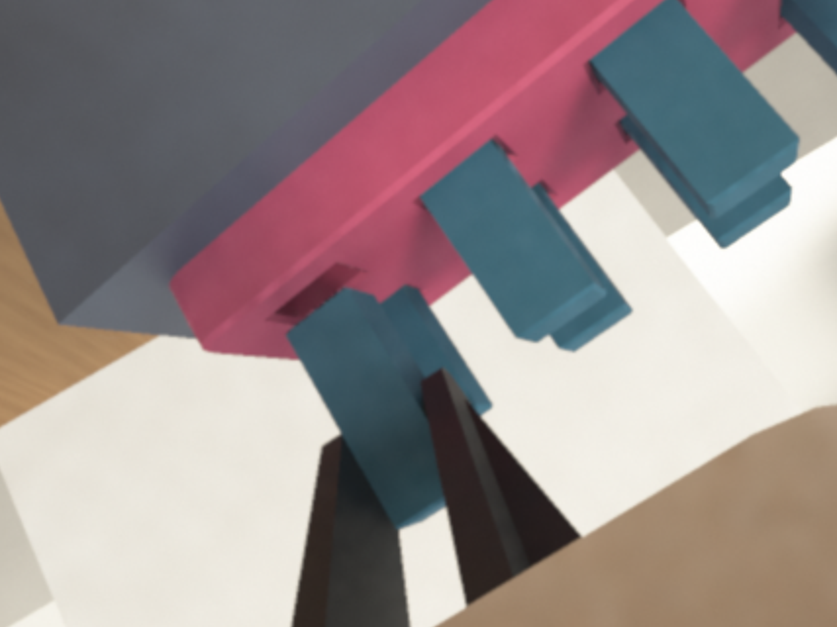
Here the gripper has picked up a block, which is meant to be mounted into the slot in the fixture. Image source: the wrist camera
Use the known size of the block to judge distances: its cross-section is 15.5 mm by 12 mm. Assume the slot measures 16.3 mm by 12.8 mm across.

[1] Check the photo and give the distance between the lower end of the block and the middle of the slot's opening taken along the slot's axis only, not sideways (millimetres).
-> 3.4 mm
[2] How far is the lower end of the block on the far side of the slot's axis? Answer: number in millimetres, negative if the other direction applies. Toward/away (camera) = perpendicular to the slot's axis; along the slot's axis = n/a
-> 1.1
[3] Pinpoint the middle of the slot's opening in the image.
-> (319, 296)
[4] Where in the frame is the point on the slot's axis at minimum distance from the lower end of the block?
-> (327, 310)
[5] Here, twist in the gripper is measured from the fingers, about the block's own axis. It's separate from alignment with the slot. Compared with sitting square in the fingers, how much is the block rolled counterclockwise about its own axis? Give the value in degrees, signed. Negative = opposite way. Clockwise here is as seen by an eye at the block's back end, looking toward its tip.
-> 11
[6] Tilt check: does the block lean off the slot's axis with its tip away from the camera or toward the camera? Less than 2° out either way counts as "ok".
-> ok
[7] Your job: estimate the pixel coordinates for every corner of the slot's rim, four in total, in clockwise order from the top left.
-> (271, 317), (335, 266), (365, 275), (304, 323)
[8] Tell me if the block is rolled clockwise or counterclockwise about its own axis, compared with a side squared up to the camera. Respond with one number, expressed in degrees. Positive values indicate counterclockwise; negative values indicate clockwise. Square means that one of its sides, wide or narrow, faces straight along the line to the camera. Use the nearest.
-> 21
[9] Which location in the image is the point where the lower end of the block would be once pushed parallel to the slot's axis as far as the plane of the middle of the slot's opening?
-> (320, 297)
